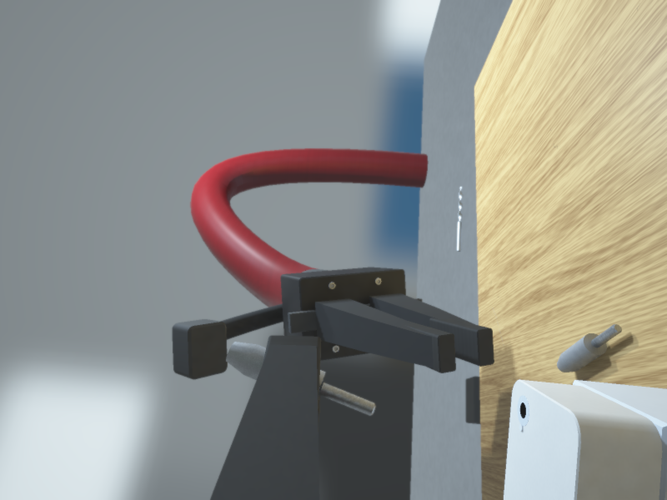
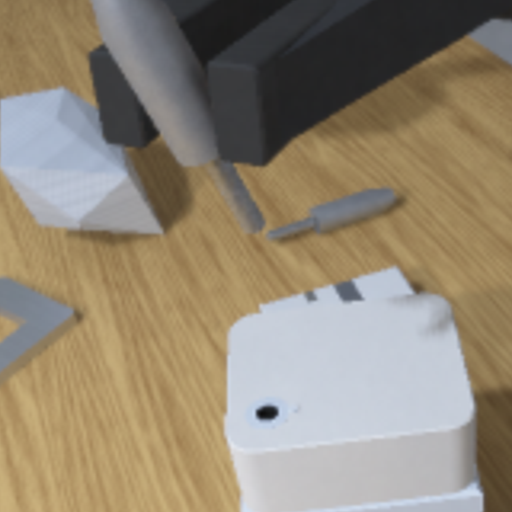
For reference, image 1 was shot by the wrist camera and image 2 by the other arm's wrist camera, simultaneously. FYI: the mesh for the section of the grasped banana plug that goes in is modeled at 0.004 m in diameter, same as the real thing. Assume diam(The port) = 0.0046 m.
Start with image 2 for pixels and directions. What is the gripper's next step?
Tilt the grasped banana plug's back end 15.6 degrees right and 2.5 degrees to the far side, pivoting on its tip. Shift the grasped banana plug 4.8 mm left and 3.2 mm to the far side. Then push it straight in.
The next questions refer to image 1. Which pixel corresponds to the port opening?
(523, 410)
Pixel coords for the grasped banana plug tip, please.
(374, 410)
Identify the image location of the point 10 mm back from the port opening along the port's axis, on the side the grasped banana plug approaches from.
(489, 407)
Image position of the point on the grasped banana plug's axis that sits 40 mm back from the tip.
(255, 361)
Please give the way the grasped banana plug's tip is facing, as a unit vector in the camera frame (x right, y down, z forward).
[0.93, 0.35, -0.10]
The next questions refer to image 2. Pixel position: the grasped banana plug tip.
(256, 228)
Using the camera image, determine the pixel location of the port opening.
(267, 413)
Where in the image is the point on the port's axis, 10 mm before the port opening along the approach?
(258, 375)
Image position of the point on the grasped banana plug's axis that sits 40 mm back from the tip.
(138, 28)
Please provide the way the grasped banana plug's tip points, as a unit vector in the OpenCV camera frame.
[0.38, 0.58, 0.72]
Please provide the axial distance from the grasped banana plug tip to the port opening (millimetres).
44.4 mm
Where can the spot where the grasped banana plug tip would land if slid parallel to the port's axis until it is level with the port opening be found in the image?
(293, 419)
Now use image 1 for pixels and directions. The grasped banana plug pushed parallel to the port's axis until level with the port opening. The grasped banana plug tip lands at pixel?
(518, 424)
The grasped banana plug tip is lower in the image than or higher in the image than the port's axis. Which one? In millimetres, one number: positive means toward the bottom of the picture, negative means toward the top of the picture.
4.2
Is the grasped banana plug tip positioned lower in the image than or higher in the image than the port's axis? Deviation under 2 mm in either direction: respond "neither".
Lower
